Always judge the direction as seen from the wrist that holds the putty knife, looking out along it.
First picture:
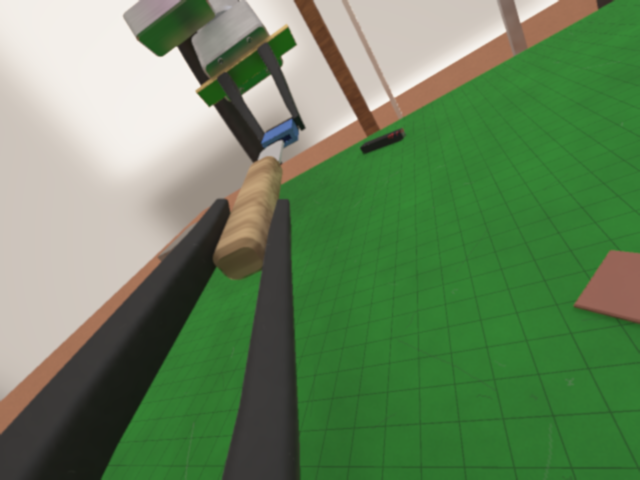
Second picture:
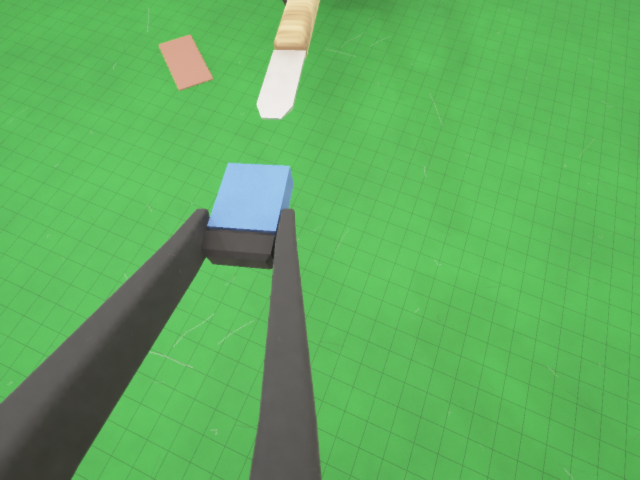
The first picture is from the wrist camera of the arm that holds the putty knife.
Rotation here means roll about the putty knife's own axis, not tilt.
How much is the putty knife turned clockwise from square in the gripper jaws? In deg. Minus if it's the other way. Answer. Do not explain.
-27.4

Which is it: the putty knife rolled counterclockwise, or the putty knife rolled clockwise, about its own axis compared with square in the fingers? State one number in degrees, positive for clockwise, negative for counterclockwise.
-27.4
